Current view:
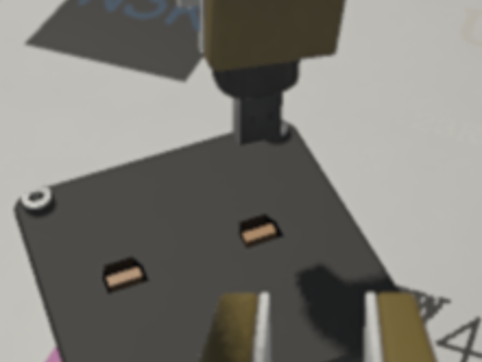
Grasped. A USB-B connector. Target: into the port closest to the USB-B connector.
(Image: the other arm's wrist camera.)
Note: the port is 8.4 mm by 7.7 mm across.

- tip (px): (254,129)
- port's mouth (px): (258,230)
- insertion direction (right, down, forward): [0.01, 0.64, 0.77]
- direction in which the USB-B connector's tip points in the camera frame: [-0.07, 0.63, 0.77]
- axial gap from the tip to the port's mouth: 27.0 mm
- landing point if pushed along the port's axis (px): (262,228)
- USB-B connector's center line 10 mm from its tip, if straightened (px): (250,86)

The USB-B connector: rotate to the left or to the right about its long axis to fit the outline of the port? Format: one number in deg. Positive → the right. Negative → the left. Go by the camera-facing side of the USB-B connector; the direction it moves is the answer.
3

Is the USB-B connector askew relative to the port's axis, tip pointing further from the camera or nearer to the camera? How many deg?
further, 1°

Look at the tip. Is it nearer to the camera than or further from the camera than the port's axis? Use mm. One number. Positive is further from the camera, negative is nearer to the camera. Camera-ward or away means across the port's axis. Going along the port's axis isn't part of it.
0.2

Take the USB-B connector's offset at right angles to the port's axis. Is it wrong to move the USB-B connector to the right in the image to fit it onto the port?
Yes

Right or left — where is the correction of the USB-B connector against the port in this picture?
Left
